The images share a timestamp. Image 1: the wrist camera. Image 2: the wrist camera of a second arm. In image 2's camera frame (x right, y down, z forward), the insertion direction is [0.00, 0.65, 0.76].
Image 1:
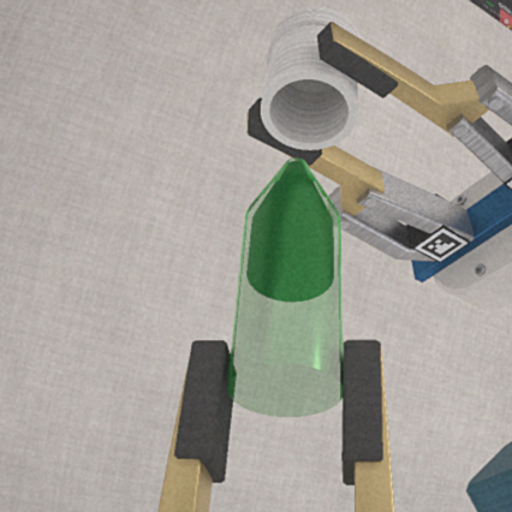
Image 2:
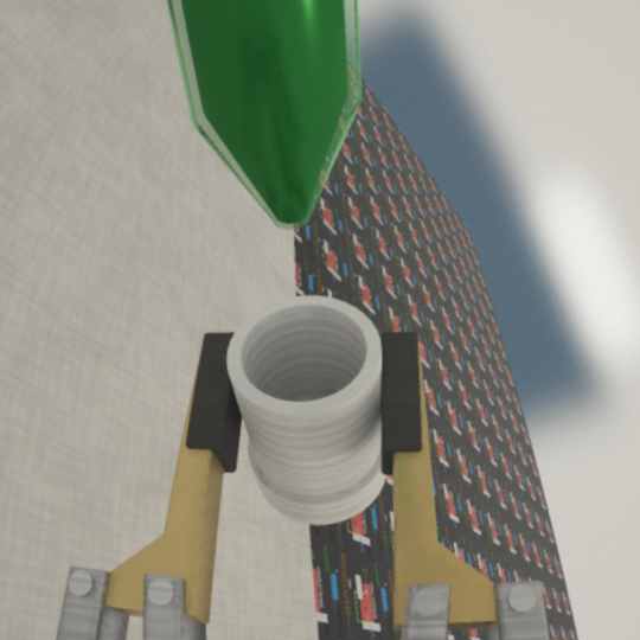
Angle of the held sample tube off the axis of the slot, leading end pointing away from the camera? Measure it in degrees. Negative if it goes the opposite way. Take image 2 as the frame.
2
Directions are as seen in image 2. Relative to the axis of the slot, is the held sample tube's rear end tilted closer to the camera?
yes
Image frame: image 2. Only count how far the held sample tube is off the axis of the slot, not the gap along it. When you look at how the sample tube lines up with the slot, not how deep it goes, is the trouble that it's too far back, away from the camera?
Yes
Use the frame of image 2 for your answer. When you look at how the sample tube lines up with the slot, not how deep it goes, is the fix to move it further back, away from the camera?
No
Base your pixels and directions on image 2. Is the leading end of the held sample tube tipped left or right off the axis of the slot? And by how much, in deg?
right, 1°
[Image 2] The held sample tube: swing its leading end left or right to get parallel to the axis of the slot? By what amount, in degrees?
left, 1°
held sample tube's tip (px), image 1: [295, 165]
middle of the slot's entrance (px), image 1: [309, 112]
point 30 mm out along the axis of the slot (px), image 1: [303, 176]
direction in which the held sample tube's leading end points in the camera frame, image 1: [-0.01, -0.86, 0.51]
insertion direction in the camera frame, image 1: [0.01, -0.84, 0.54]
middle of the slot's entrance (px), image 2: [303, 350]
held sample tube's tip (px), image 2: [291, 217]
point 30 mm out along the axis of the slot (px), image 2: [285, 218]
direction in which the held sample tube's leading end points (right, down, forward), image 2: [0.01, 0.61, 0.79]
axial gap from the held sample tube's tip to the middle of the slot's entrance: 27.9 mm
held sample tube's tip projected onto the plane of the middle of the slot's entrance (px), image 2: [306, 338]
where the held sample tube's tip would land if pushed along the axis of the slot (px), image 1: [302, 106]
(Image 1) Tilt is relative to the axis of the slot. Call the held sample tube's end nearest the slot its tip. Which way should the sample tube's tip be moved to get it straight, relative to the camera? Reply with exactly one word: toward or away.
away
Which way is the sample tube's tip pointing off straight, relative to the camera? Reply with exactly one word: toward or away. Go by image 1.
toward
